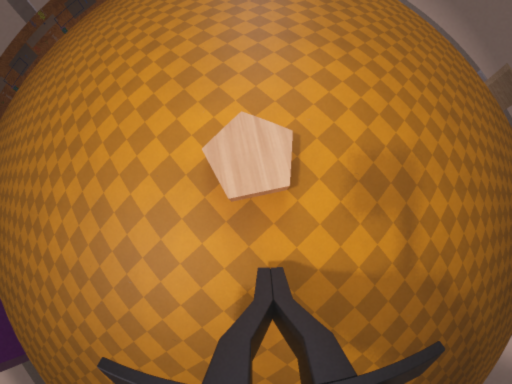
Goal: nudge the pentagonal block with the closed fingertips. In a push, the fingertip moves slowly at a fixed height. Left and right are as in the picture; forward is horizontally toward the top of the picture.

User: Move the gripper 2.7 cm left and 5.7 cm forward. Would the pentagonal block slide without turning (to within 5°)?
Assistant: No.

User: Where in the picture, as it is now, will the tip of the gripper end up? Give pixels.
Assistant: (226, 185)

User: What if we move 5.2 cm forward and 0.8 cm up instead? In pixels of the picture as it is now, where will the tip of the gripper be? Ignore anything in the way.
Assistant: (270, 190)

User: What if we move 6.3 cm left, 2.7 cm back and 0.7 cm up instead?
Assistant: (169, 313)

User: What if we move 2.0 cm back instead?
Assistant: (269, 308)

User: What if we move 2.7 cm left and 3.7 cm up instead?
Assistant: (212, 297)

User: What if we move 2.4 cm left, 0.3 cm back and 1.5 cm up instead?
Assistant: (226, 289)
